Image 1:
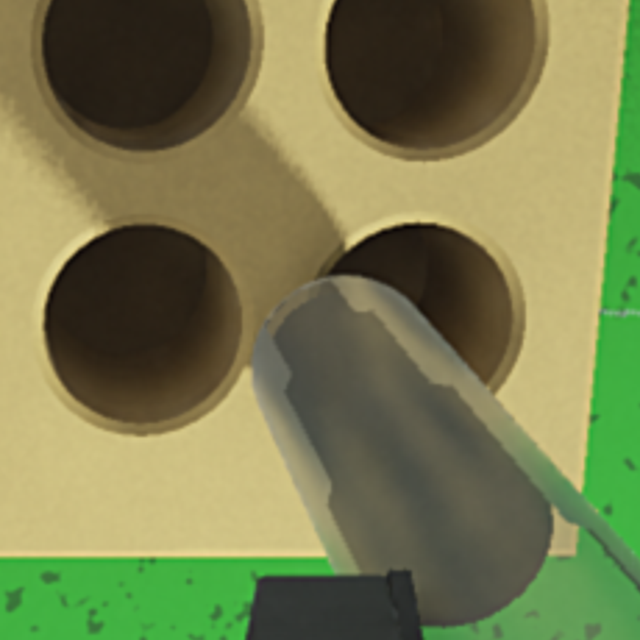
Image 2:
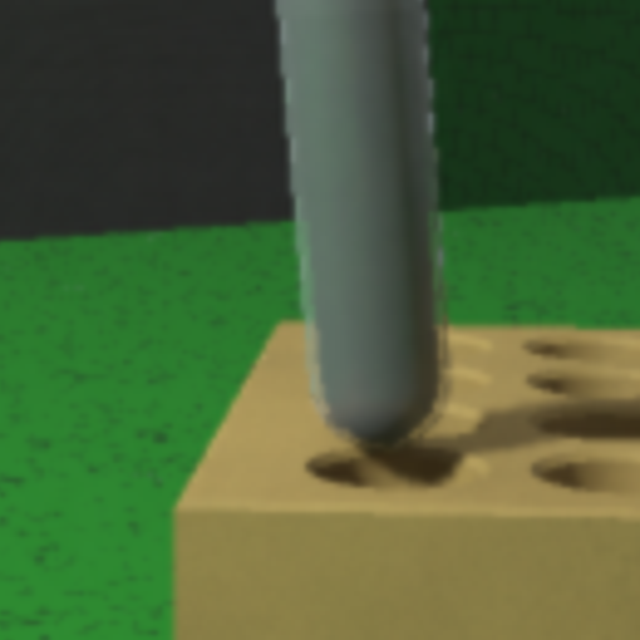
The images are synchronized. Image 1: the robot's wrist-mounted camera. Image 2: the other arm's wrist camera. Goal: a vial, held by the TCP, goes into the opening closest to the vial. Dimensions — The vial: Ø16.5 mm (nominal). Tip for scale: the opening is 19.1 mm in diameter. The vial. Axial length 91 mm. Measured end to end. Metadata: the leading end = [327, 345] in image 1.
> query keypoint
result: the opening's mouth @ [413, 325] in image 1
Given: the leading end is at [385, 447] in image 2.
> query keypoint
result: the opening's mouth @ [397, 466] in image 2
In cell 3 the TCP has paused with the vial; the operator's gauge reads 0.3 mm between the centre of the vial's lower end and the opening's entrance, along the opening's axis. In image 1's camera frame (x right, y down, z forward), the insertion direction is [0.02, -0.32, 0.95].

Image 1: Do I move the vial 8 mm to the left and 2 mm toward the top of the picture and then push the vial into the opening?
No. That move goes the wrong way. Tilt the vial's tail end 5° toward the top of the picture, pivoting on its leading end. Move the vial 8 mm to the right and 2 mm toward the top of the picture. Then push it straight in.
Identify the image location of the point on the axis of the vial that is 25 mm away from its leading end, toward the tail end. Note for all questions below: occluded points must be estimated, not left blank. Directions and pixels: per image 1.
[378, 423]
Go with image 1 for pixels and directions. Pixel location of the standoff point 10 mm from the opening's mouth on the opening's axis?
[435, 343]
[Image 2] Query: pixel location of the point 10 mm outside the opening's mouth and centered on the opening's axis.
[399, 380]
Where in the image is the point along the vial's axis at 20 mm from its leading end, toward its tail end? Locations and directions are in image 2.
[372, 279]
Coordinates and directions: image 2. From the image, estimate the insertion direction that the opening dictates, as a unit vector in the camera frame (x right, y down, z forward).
[-0.02, 0.99, 0.14]
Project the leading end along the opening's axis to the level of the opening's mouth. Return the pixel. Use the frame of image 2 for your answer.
[385, 450]
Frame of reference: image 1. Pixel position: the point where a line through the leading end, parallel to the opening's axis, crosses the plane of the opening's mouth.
[327, 345]
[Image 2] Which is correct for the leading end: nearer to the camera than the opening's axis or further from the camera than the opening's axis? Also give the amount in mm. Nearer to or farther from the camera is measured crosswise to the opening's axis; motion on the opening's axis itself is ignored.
further, 8 mm
